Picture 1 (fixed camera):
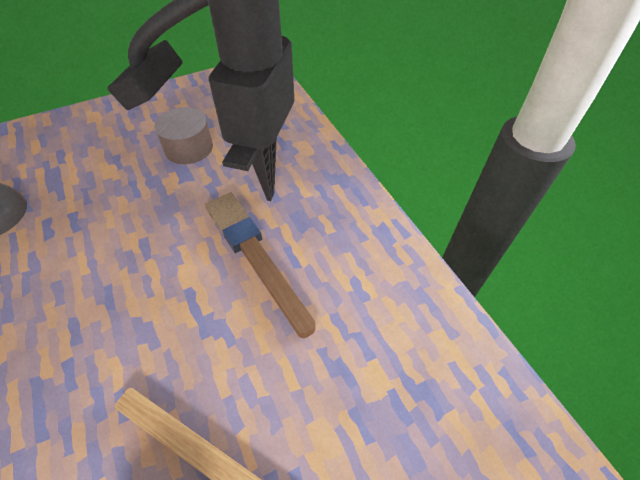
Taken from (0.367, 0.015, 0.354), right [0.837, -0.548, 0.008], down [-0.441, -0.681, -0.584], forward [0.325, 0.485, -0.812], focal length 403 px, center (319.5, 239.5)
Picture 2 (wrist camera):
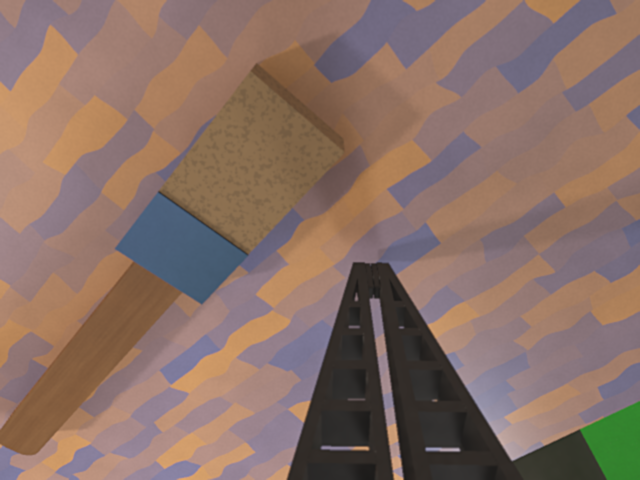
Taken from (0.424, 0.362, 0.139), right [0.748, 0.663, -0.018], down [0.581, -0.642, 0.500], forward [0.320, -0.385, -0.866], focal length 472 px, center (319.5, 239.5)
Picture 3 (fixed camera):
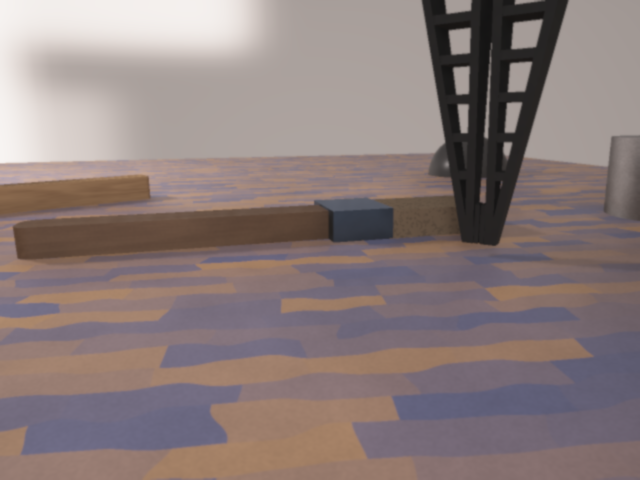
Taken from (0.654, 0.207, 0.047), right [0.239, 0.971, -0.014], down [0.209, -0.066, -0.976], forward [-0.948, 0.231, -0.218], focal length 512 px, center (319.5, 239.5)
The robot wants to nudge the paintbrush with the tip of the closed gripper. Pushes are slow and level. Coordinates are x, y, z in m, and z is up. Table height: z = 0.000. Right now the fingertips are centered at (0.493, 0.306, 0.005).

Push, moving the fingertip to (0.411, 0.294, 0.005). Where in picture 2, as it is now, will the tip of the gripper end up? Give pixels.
(141, 135)

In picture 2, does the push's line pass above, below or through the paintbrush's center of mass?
Above it

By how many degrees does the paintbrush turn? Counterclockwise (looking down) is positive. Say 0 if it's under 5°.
27
